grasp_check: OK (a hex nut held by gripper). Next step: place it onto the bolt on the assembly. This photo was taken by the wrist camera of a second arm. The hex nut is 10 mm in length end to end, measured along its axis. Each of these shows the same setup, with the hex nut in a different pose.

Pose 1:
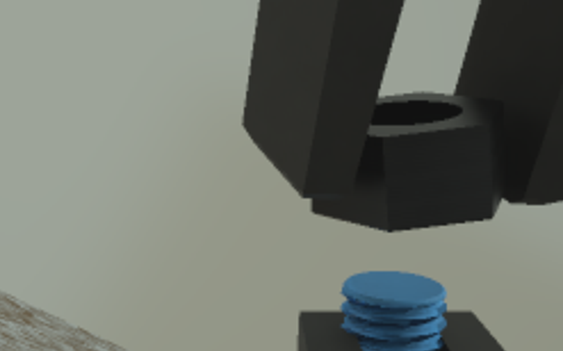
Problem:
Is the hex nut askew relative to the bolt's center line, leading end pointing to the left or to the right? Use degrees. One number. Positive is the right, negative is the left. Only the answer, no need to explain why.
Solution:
+5
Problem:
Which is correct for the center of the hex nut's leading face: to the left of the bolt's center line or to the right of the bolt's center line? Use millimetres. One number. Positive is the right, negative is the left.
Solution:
+1
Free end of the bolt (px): (394, 285)
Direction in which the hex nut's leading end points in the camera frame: [0.11, 0.98, 0.17]

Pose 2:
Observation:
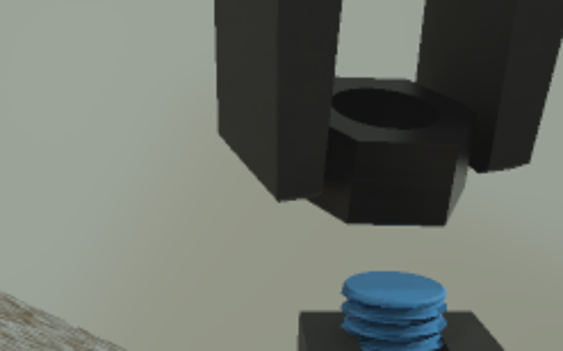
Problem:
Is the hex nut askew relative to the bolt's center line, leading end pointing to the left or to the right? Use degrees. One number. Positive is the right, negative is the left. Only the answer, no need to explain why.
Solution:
-6
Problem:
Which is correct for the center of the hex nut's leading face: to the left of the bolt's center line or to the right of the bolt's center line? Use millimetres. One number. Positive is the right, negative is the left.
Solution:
-3
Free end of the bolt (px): (394, 285)
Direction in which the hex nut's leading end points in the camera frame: [-0.05, 0.93, 0.36]

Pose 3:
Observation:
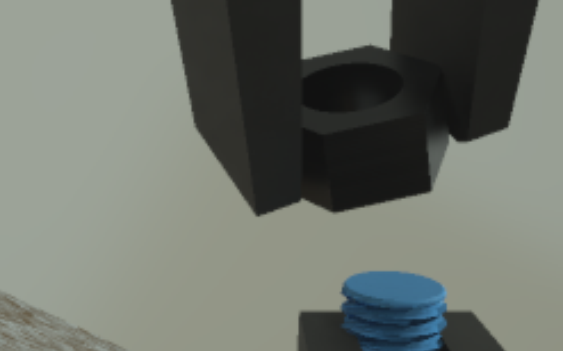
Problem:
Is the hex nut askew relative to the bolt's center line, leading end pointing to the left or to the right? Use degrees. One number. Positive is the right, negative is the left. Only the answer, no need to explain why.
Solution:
+7
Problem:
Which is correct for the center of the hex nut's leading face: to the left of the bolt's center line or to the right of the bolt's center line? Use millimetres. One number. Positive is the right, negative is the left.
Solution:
-5
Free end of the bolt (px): (394, 285)
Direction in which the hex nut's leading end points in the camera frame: [0.20, 0.89, 0.41]

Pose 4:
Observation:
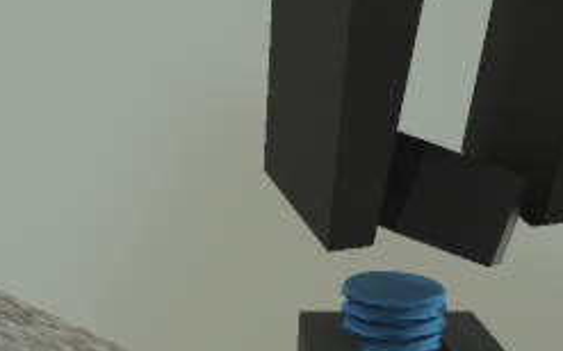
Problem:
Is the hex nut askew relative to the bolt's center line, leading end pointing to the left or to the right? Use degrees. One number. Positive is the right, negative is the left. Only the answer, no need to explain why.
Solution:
-19
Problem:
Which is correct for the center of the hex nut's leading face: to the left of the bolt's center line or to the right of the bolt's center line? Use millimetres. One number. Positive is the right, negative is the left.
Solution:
+2
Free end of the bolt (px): (394, 285)
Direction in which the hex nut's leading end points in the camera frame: [-0.35, 0.94, 0.03]

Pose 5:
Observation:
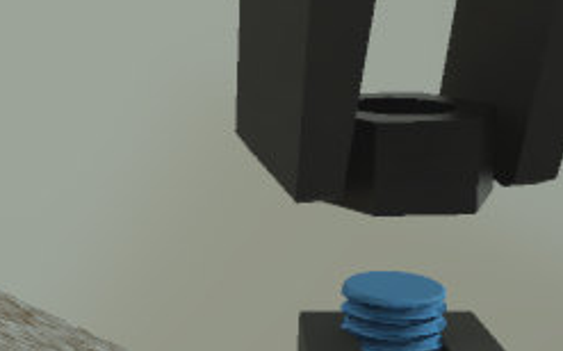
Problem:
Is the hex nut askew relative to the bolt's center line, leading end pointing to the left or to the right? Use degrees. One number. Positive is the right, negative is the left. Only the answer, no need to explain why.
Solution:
0
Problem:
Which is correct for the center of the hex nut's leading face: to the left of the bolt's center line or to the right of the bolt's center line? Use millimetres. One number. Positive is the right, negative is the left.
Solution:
0
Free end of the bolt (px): (394, 285)
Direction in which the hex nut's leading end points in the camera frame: [0.01, 0.99, 0.14]

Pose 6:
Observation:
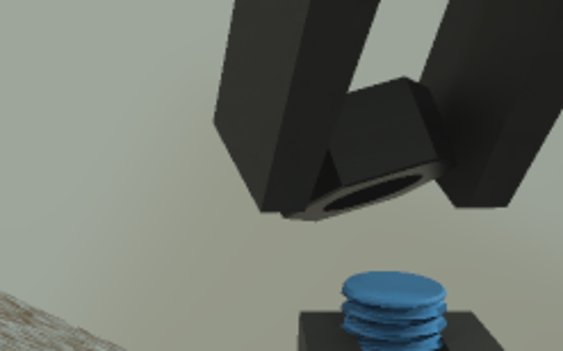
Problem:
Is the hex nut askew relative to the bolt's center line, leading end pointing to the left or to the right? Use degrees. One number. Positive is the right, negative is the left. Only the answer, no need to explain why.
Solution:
+22
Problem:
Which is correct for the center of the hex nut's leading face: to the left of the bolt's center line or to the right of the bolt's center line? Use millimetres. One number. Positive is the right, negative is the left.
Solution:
-3
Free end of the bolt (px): (394, 285)
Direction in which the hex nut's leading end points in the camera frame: [0.28, 0.91, -0.30]

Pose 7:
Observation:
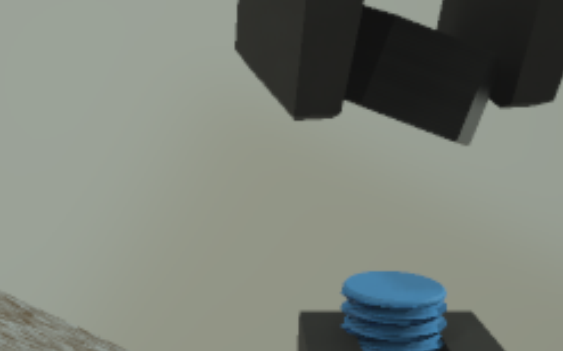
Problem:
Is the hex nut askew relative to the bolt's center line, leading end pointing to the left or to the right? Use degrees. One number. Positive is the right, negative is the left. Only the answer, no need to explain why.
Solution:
-20
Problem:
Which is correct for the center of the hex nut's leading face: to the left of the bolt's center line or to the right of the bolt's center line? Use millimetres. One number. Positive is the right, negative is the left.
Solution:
-2
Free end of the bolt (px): (394, 285)
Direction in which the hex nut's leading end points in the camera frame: [-0.36, 0.93, 0.07]
